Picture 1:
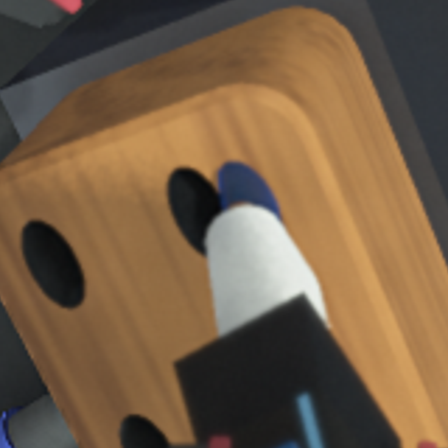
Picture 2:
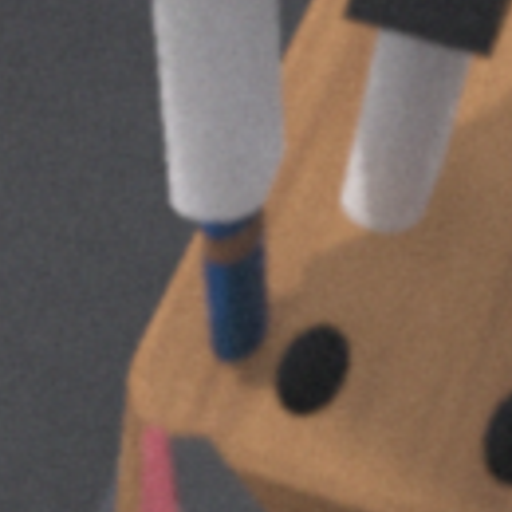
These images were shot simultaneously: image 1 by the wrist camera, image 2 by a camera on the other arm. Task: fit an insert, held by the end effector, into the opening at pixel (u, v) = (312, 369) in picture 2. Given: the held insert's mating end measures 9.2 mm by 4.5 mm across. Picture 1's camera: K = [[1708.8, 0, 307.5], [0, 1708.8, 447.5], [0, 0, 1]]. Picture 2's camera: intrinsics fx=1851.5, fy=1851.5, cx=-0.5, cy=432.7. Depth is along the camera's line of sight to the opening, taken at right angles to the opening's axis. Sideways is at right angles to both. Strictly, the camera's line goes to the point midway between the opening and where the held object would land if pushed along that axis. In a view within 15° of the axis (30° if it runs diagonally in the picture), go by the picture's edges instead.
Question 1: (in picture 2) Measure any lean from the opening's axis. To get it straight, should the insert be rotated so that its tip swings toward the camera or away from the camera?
Away from the camera
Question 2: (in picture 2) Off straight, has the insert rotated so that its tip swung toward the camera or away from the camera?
Toward the camera
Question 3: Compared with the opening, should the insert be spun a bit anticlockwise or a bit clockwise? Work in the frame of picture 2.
clockwise
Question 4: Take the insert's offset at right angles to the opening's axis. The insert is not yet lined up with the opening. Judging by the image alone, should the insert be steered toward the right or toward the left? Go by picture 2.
Toward the right
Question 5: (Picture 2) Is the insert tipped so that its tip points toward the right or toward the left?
Its tip points toward the right.
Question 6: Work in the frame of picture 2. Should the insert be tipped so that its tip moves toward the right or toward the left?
Its tip should move toward the left.
